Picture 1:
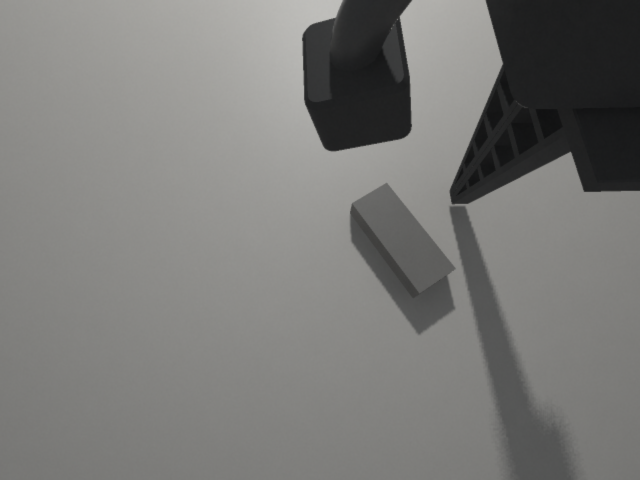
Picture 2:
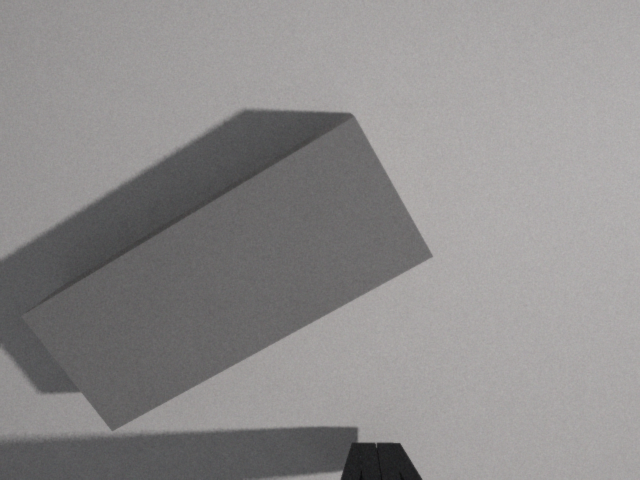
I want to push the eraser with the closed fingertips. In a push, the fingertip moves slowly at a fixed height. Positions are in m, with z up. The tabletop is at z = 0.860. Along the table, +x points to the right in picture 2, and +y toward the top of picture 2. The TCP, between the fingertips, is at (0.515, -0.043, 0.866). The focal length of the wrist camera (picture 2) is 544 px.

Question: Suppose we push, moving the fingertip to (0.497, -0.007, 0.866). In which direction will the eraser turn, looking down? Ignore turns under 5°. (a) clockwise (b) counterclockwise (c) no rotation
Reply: b
